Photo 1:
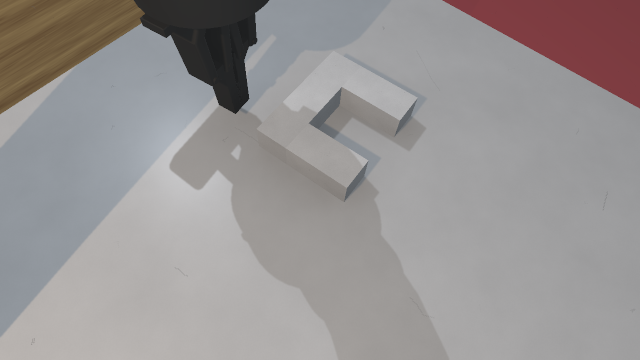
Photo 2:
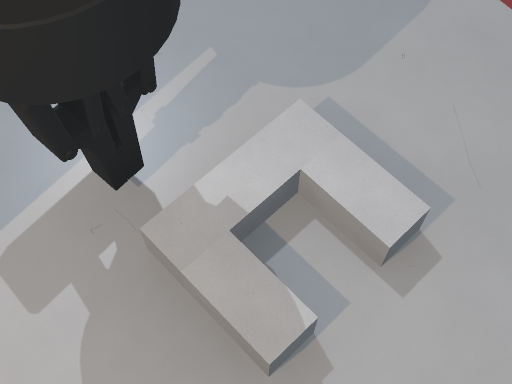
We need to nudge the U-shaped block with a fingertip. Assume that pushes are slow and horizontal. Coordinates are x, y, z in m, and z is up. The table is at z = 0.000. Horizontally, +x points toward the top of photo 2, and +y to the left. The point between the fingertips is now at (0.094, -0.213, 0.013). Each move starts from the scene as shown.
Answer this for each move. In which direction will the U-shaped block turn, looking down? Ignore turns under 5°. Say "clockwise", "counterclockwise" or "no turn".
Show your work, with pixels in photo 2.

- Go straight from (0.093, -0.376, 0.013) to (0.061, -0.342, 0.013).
Center of mass: (276, 220)
Path: (463, 169) to (398, 232)
Looking along the push, its line passes 0.043 m left of the center of mass.
Pushing on the left turns it clockwise.
Answer: clockwise

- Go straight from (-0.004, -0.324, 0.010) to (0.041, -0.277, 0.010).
Center of mass: (276, 220)
Path: (367, 379) to (253, 274)
Looking along the push, its line passes 0.026 m left of the center of mass.
Pushing on the left turns it clockwise.
Answer: clockwise

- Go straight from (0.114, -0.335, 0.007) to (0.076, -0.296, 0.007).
Center of mass: (276, 220)
Path: (370, 139) to (293, 206)
Looking along the push, its line passes 0.001 m right of the center of mass.
That leaves almost no lever to turn it.
Answer: no turn

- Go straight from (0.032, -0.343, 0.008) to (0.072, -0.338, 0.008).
Center of mass: (276, 220)
Path: (405, 295) to (386, 213)
Looking along the push, its line passes 0.051 m right of the center of mass.
Pushing on the right turns it counterclockwise.
Answer: counterclockwise

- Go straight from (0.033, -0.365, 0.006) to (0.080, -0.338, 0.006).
Center of mass: (276, 220)
Path: (453, 296) to (382, 201)
Looking along the push, its line passes 0.050 m right of the center of mass.
Pushing on the right turns it counterclockwise.
Answer: counterclockwise
